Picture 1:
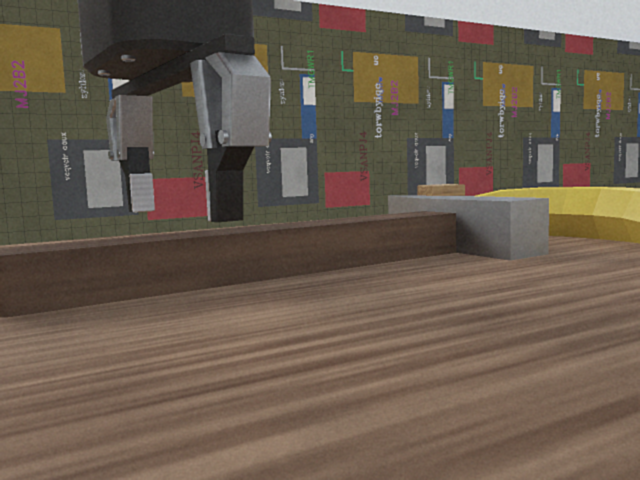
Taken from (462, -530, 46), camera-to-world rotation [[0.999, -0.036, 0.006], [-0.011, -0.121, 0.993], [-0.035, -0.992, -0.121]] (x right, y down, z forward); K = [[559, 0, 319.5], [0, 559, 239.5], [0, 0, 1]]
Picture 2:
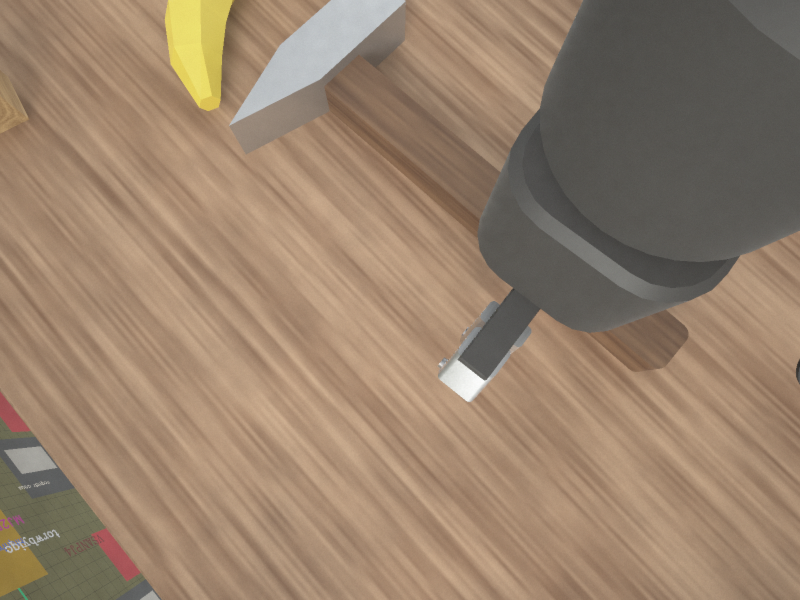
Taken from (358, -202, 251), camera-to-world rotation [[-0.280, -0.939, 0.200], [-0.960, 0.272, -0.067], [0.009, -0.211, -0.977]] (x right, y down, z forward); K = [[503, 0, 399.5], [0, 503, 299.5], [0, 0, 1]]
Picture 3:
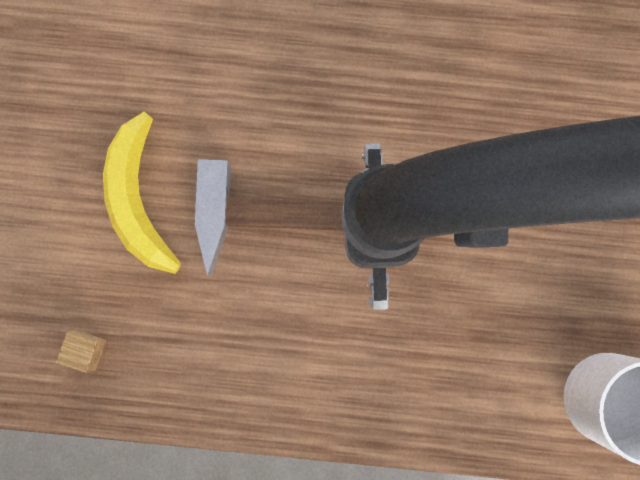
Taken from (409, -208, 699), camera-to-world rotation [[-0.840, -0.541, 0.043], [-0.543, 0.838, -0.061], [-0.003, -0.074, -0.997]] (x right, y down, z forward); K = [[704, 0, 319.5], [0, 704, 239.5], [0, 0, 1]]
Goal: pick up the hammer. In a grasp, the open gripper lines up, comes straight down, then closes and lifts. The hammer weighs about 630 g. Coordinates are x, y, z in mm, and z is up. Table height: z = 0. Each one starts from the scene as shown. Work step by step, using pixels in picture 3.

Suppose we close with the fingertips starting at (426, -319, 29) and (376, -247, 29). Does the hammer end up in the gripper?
Open fingertips: (370, 184) and (374, 276)
Their height above the table: 29 mm
Way in: clear.
Between the pads: nothing. They close 7 mm short of it.
Answer: No.

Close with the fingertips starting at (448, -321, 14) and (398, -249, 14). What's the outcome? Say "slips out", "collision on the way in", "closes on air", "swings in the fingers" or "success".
Open fingertips: (351, 173) and (355, 262)
Their height above the table: 14 mm
Way in: clear.
The fingers overlap it by 8 mm from their tips.
Width at the pads: 26 mm
Once gripped, the pads press on it about 5° from head-on.
Weight: about 630 g
Center of mass: (226, 208), 125 mm horizontally from the middle of where it's gripped
That's more twist than the pads can resist.
Answer: swings in the fingers
